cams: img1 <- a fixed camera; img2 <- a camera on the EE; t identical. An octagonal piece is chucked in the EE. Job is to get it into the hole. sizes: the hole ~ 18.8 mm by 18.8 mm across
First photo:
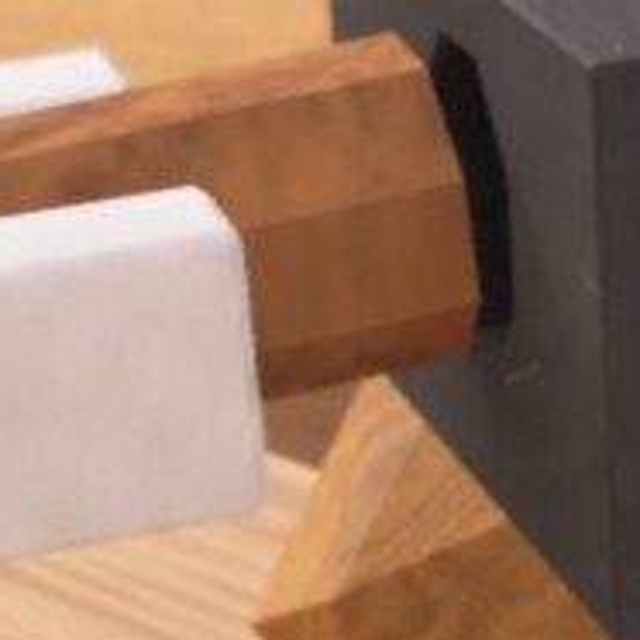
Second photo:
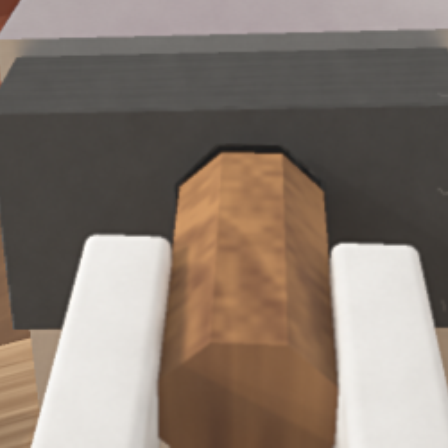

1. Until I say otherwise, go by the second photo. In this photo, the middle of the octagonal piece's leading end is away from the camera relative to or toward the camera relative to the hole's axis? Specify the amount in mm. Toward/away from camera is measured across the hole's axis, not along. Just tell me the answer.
toward, 0.9 mm

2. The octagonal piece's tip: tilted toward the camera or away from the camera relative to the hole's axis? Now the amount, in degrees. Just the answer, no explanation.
toward, 5 deg

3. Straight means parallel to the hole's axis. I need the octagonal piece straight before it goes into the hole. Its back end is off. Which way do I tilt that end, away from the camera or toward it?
Toward the camera.
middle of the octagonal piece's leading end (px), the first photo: (429, 194)
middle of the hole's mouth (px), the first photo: (466, 203)
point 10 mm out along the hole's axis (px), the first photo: (308, 224)
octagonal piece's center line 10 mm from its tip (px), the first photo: (272, 229)
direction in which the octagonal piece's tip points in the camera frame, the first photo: [0.95, -0.24, 0.18]
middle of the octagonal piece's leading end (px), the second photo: (250, 213)
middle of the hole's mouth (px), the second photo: (250, 210)
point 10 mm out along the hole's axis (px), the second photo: (249, 251)
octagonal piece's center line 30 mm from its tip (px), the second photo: (247, 377)
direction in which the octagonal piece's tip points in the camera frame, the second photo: [0.05, -0.43, 0.90]
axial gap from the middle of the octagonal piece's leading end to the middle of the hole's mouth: 2.3 mm
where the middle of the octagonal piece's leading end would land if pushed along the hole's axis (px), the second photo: (251, 204)
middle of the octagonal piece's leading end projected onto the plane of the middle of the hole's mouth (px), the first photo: (465, 189)

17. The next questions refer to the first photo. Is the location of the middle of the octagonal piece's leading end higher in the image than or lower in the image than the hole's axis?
higher

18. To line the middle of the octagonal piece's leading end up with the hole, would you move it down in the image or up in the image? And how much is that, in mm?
down, 0.8 mm
